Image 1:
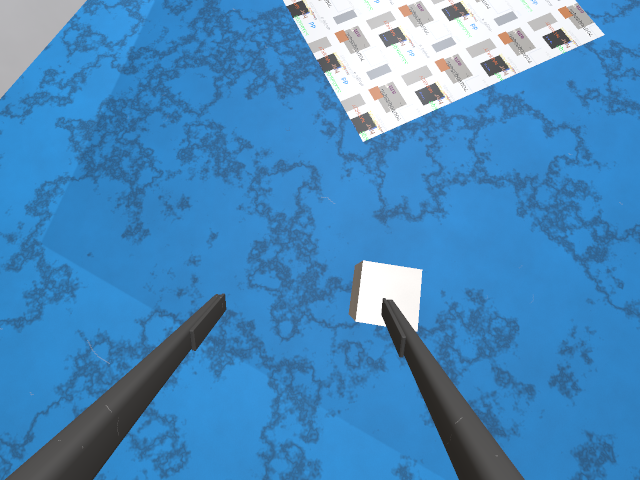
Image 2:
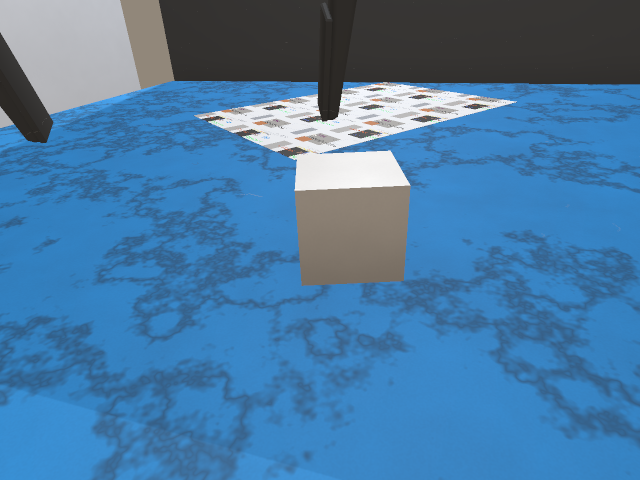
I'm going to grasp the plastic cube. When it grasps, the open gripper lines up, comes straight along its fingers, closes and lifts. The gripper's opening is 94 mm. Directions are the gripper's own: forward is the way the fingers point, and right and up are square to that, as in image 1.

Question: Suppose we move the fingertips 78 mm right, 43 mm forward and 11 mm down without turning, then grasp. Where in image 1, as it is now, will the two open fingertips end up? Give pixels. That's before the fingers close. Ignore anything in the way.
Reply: [347, 290] and [467, 294]

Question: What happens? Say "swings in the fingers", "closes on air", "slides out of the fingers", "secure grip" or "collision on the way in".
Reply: secure grip
